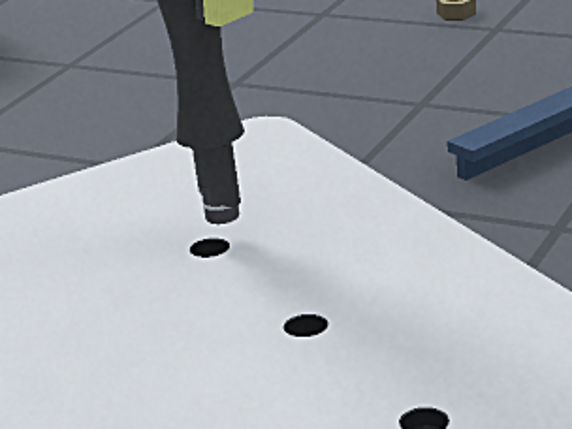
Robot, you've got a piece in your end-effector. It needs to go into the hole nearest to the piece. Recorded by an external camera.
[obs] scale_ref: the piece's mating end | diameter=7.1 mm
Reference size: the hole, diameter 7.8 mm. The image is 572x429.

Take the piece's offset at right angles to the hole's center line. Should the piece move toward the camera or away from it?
toward
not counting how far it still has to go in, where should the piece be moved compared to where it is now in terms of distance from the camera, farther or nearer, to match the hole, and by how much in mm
nearer, 1.8 mm
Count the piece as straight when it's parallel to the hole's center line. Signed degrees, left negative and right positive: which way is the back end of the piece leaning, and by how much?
-2°
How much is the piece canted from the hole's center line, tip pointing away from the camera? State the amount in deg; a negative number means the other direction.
-2
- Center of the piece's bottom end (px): [222, 217]
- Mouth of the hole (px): [209, 247]
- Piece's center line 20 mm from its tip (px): [209, 127]
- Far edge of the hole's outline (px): [208, 238]
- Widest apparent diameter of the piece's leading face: 35 px
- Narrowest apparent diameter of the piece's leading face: 14 px
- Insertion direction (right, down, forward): [0.10, 0.93, 0.36]
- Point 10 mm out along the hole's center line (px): [204, 204]
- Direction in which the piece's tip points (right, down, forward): [0.14, 0.94, 0.32]
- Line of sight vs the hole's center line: 63°
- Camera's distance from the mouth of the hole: 35.1 cm
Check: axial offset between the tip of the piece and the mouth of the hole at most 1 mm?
No
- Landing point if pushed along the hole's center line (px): [225, 241]
